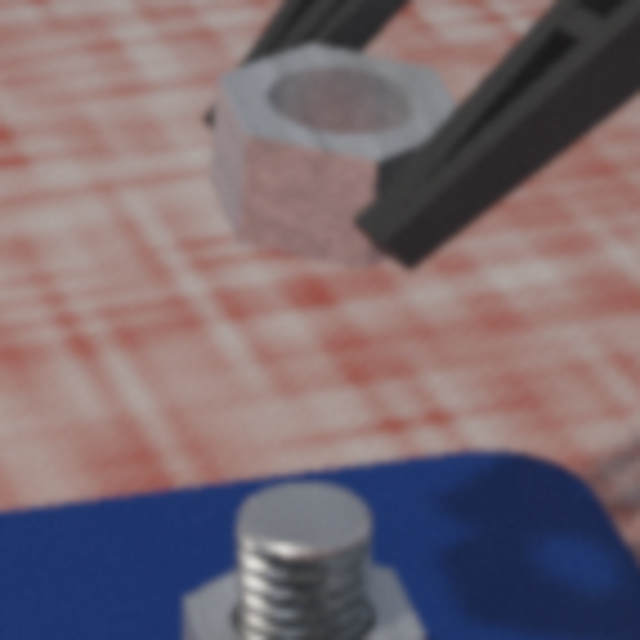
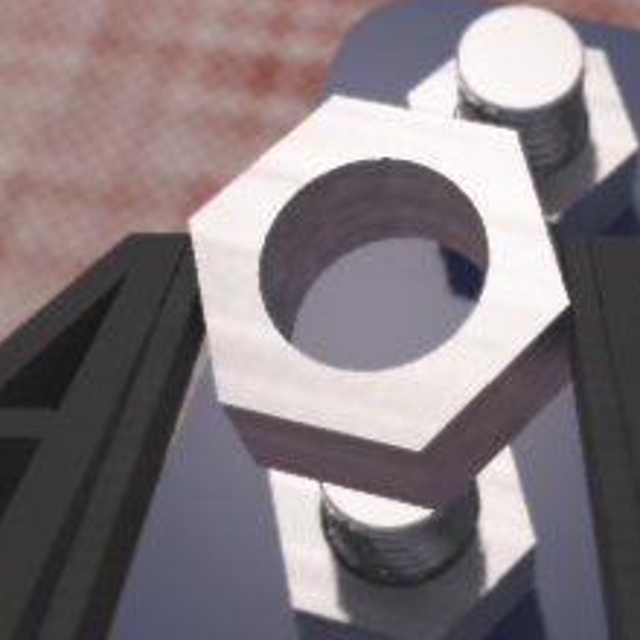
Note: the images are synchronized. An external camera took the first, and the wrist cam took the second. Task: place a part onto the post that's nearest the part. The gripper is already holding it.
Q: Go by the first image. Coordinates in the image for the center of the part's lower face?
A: (332, 207)

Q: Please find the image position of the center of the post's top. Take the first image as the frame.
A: (304, 514)

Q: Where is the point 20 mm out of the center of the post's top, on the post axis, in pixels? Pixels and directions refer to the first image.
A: (305, 310)

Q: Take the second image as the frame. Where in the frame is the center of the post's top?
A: (390, 453)

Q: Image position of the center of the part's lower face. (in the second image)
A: (398, 335)

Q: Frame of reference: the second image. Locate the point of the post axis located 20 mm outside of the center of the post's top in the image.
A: (369, 331)

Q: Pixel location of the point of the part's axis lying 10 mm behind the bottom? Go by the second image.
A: (374, 262)

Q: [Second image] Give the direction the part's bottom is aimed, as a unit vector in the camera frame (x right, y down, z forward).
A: [0.09, 0.60, 0.80]

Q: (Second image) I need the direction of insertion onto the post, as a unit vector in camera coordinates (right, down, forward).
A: [0.03, 0.64, 0.77]

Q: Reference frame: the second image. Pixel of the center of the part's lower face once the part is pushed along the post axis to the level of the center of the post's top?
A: (423, 506)

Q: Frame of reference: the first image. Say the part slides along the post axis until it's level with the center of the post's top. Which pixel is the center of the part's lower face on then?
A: (330, 489)

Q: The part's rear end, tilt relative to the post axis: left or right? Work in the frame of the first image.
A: right

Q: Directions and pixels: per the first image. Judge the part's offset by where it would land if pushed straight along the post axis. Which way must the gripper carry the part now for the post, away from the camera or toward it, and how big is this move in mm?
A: Toward the camera, 4.2 mm.

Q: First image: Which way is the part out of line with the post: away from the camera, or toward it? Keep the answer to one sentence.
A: It is out of line away from the camera.

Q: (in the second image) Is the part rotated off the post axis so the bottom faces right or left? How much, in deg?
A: 4° right

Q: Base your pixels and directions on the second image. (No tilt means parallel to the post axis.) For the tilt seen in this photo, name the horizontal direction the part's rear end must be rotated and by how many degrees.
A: Right, 4°
